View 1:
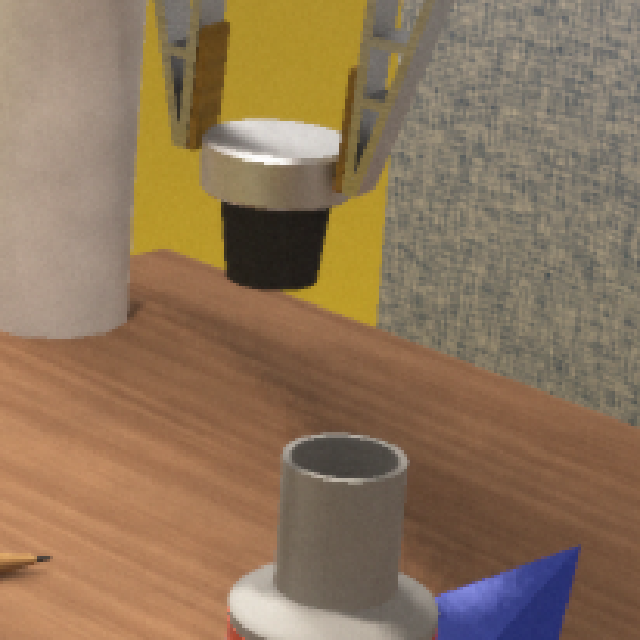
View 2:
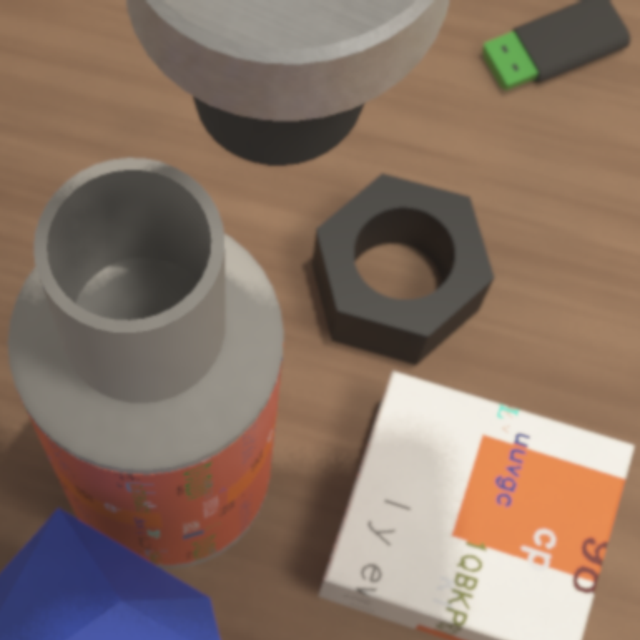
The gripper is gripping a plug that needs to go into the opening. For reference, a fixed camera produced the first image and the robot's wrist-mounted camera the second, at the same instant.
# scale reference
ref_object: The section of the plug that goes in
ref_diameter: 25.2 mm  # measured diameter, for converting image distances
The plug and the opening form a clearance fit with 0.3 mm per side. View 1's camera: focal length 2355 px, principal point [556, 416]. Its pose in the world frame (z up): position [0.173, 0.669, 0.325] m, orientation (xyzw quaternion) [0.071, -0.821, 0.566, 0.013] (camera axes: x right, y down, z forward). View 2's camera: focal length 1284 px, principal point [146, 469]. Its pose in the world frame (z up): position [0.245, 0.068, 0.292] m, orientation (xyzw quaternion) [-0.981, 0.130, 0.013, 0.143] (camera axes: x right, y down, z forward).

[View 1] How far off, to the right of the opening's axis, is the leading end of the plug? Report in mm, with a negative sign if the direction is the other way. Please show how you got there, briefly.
Leading end at [271, 276], opening at [345, 457]
Gap along the axis ≈ 40.8 mm
Pushed straight in, it lands at [261, 437]
Its miss has a component of 84.7 px to the left
Scale that way ≈ 4.22 px/mm
Offset = 84.7 / 4.22 = 20.1 mm
=> -20.1
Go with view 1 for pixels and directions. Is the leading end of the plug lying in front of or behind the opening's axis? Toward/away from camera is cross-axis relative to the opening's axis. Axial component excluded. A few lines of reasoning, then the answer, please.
View 1: leading end at [271, 276], opening at [345, 457]
View 2: leading end at [279, 89], opening at [128, 243]
Let g be the gap along the axis, d the offset away from view 1's camera, and s the offset to the right in view 1
s ≈ -20.1 mm
In view 1 it looks 40.8 mm out along the axis: 0.92 g + 0.38 d + 0.01 s = 40.8
In view 2 it looks 15.5 mm out along the axis: 0.45 g - 0.86 d - 0.24 s = 15.5
Solving: g = 40.9 mm, d = 9.0 mm
=> Behind
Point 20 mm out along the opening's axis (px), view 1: [351, 378]
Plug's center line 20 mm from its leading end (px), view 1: [276, 193]
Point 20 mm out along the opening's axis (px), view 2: [118, 180]
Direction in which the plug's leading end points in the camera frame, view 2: [0.06, 0.28, 0.96]
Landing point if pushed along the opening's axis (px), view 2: [269, 237]
